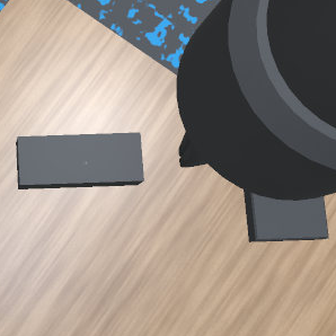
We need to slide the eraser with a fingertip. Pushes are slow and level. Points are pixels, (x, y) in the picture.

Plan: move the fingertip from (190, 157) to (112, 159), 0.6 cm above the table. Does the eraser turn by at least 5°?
No.

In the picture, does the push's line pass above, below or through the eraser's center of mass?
Through it

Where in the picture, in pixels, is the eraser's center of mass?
(78, 161)

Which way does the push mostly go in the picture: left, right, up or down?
left
